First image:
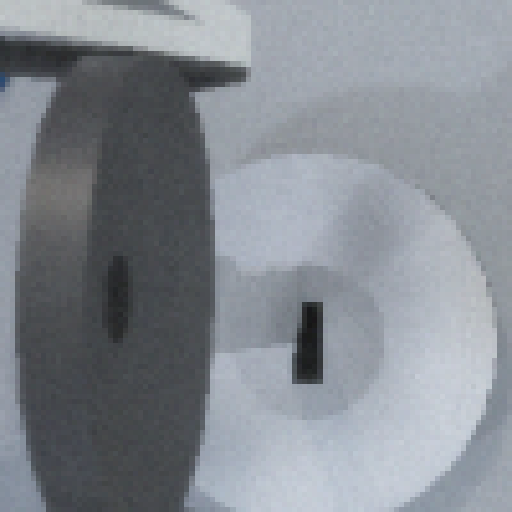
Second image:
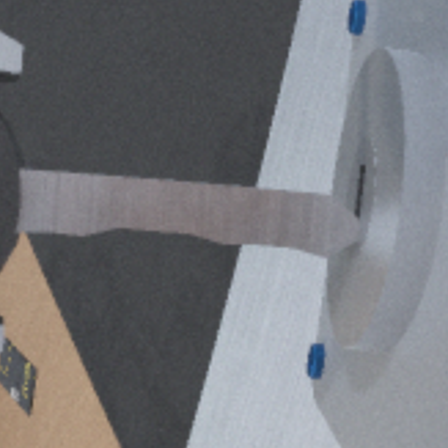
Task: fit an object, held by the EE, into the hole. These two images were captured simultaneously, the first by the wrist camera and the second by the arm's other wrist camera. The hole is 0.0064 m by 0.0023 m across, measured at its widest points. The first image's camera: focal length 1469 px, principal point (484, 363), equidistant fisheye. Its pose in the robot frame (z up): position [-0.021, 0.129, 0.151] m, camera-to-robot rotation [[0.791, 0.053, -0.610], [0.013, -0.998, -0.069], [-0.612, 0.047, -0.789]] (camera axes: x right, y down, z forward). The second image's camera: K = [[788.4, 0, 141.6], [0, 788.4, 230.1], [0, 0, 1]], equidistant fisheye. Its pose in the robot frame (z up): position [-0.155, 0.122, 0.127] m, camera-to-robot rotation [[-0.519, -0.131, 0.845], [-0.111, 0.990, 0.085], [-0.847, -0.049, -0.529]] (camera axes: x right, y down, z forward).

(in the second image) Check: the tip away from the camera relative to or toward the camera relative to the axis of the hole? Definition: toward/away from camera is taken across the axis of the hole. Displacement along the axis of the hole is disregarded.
Toward
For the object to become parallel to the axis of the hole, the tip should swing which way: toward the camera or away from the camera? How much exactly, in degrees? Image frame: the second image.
Away, 1°
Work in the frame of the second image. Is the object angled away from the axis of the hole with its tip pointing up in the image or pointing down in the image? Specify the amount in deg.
Up, 2°
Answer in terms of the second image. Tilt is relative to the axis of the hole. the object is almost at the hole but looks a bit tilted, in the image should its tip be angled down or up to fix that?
its tip should be angled down.
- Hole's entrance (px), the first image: (307, 342)
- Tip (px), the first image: (289, 302)
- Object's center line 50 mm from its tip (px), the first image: (93, 298)
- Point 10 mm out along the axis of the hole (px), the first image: (282, 349)
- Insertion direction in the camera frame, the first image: [0.06, -0.07, 1.00]
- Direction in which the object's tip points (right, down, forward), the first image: [0.05, -0.04, 1.00]
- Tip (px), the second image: (357, 229)
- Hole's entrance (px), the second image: (359, 197)
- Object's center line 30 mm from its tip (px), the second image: (47, 203)
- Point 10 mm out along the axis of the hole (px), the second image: (259, 185)
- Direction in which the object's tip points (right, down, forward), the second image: [0.99, 0.08, -0.06]
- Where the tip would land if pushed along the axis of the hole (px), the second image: (359, 229)
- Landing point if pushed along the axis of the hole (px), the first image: (290, 302)
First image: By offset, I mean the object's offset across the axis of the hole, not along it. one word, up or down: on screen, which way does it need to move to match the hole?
down
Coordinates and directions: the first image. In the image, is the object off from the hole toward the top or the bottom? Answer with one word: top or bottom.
top
